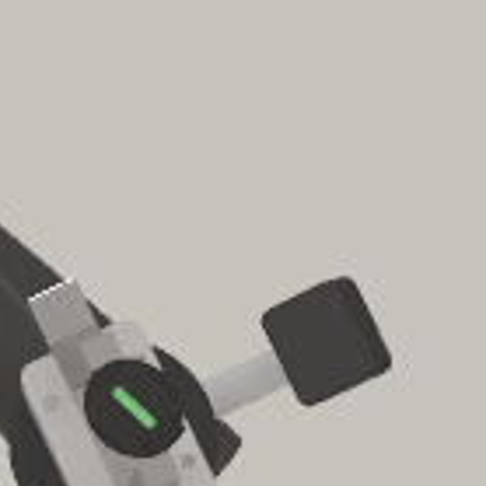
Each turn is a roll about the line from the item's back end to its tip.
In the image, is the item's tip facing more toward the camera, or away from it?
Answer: toward
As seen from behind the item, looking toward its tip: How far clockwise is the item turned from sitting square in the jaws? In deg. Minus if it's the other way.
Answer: 20
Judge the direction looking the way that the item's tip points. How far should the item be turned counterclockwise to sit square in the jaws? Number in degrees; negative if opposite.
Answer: 20
